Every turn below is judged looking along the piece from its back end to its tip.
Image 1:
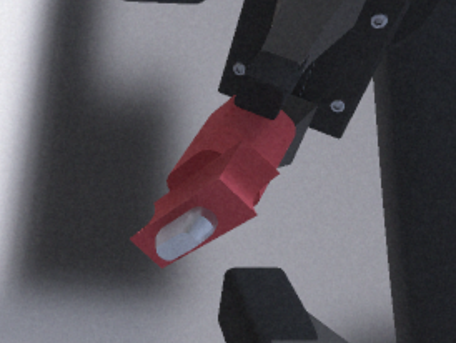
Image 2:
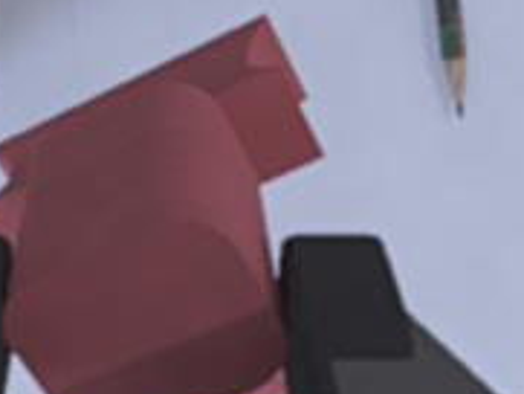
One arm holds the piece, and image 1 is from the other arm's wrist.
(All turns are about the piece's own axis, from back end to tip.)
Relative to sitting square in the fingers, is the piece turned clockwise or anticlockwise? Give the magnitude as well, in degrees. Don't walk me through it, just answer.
28° anticlockwise
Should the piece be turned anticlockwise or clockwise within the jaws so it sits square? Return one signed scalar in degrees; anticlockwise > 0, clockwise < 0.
-28
